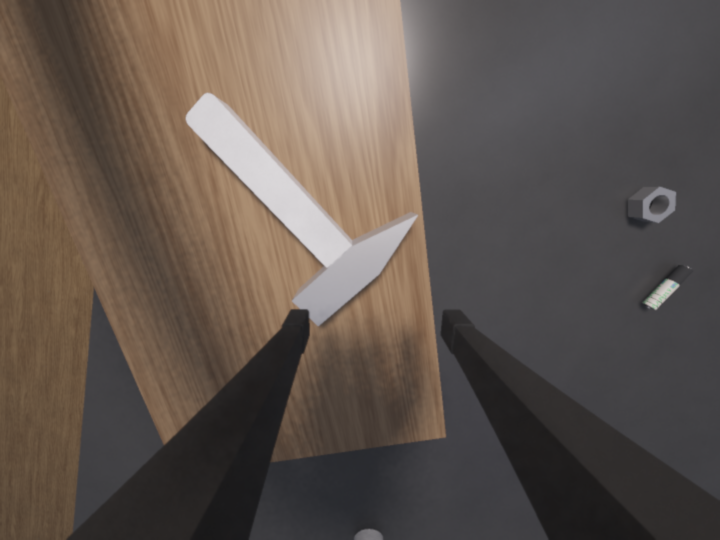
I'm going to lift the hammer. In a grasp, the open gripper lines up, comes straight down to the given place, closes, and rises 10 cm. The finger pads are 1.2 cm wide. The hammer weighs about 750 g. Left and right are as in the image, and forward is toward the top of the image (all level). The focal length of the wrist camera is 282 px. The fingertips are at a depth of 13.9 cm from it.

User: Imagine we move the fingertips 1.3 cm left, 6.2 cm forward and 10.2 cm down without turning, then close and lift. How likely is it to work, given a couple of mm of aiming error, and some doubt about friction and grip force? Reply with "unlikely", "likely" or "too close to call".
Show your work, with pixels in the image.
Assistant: Open fingertips: [309, 192] and [392, 193]
Their height above the table: 1.6 cm
Way in: a finger hits the hammer at [295, 184].
Answer: unlikely

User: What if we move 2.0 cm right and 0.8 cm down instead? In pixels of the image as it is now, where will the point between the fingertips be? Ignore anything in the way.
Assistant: [412, 315]

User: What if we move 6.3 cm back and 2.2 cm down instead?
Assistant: [371, 397]

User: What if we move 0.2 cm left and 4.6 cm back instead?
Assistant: [370, 400]

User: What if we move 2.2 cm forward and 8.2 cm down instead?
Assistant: [368, 247]

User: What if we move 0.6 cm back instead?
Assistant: [375, 333]

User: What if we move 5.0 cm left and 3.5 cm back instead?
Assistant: [279, 384]

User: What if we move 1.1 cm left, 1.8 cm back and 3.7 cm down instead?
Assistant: [354, 323]

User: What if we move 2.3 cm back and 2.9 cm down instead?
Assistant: [372, 336]
